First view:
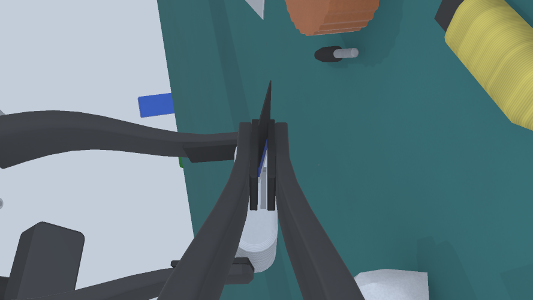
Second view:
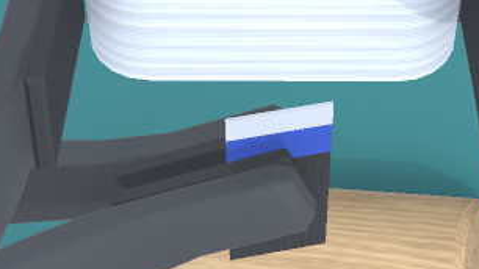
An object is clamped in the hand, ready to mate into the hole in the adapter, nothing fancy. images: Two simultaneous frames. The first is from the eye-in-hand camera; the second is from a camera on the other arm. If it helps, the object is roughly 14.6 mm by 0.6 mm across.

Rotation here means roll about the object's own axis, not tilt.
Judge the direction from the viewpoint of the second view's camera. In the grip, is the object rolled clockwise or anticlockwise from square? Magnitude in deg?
12 degrees anticlockwise
